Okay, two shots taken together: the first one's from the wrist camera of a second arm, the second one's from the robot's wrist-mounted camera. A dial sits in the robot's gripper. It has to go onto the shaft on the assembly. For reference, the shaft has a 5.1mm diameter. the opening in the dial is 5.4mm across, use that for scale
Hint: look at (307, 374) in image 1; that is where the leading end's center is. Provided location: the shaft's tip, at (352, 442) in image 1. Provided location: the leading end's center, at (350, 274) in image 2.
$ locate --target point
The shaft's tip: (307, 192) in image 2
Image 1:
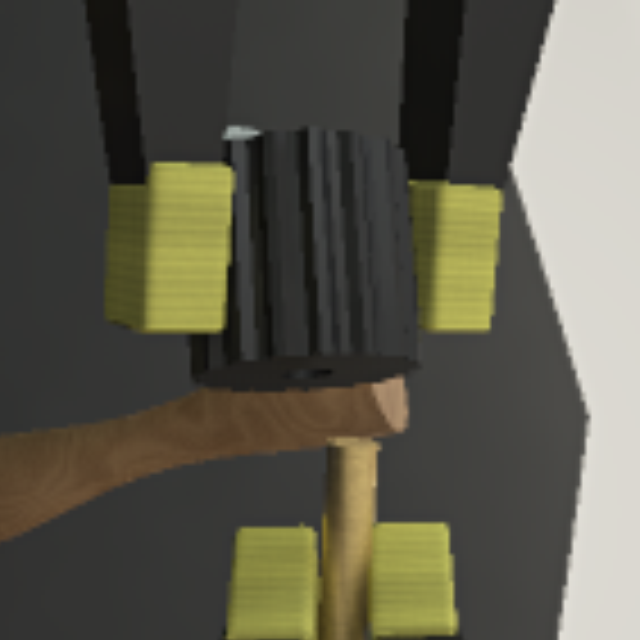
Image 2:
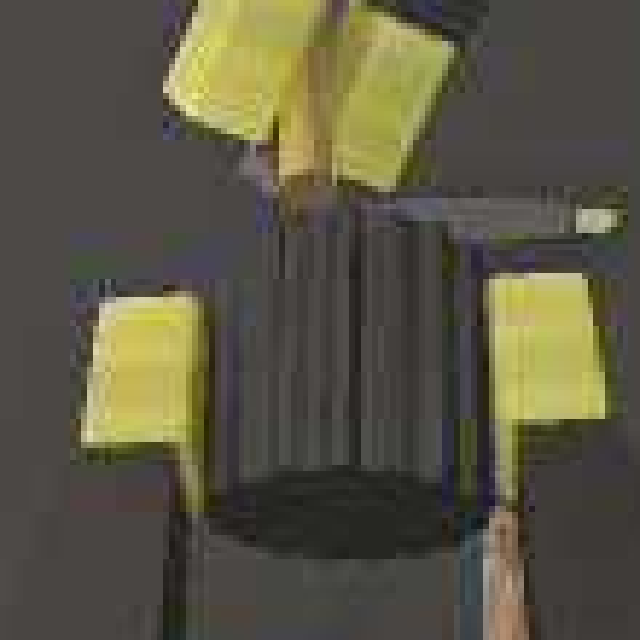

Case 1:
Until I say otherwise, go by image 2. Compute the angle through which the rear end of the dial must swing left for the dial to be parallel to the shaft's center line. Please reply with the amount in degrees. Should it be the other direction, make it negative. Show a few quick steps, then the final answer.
Leading end at (350, 274)
20 mm back along its center line: (346, 493)
If it were straight, that would be at (355, 454)
The difference has a component of 8.7 px left
At about 12.69 px/mm, that's 8.7 / 12.69 = 0.7 mm
Its rear end leans asin(0.7 / 20) = 2° that way, so its leading end points right
Answer: -2

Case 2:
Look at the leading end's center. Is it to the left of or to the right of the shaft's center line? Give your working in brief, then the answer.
Leading end at (350, 274), shaft at (307, 192)
Gap along the axis ≈ 6.5 mm
Pushed straight on, it lands at (349, 223)
Its miss has a component of 41.4 px right
Scale that way ≈ 11.33 px/mm
Offset = 41.4 / 11.33 = 3.7 mm
Answer: Right

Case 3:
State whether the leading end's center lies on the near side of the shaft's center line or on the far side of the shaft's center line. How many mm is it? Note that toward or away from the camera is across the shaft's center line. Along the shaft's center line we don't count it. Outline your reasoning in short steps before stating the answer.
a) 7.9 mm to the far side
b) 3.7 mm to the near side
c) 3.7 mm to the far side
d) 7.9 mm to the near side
Image 2: leading end at (350, 274), shaft at (307, 192)
Image 1: leading end at (307, 374), shaft at (352, 442)
Let g be the gap along the axis, d the offset away from image 2's camera, and s the offset to the right in image 2
s ≈ 3.7 mm
In image 2 it looks 7.0 mm out along the axis: 0.66 g + 0.75 d - 0.02 s = 7.0
In image 1 it looks 6.6 mm out along the axis: 0.98 g + 0.16 d - 0.09 s = 6.6
Solving: g = 6.5 mm, d = 3.7 mm
Answer: c

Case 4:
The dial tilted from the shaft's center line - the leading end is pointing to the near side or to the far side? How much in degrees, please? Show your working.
If it were straight, the dial would be seen about 44° from end-on
It's seen about 62° from end-on
Its rear end leans 62 - 44 = 18° to the far side, so its leading end points to the near side
Answer: 18° to the near side
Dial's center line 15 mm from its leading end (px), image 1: (298, 232)
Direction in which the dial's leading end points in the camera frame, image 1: [0.07, 1.00, -0.04]
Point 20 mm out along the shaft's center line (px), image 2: (307, 361)
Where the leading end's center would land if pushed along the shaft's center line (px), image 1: (303, 437)
